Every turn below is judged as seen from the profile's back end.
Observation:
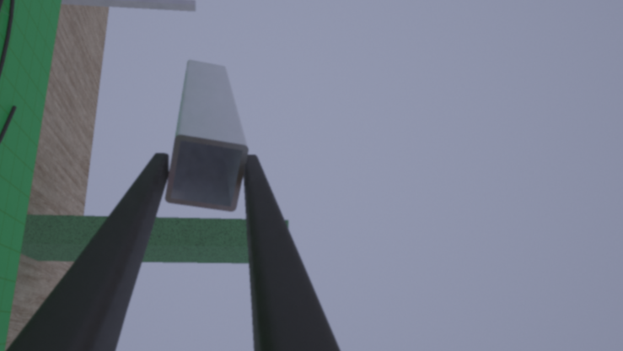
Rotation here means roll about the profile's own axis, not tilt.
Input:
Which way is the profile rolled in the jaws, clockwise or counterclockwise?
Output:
Clockwise
